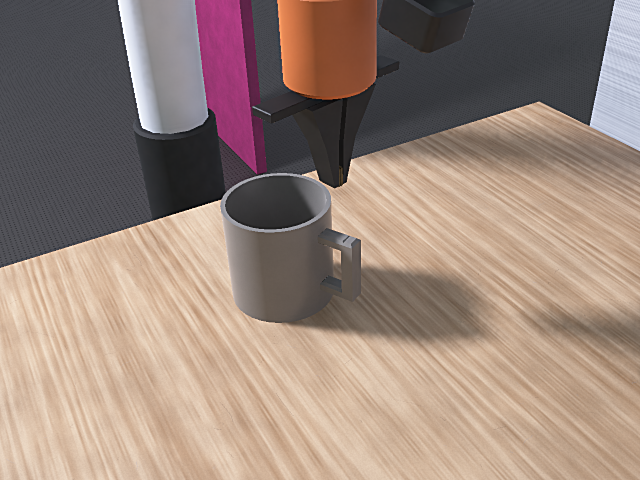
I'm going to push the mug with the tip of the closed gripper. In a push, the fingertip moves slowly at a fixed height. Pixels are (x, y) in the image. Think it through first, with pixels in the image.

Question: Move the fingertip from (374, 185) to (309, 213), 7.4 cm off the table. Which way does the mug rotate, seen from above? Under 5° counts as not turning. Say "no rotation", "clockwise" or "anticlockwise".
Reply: Center of mass: (286, 256)
Looking along the push, its line passes 1.4 cm left of the center of mass.
Pushing on the left turns it clockwise.
Answer: clockwise
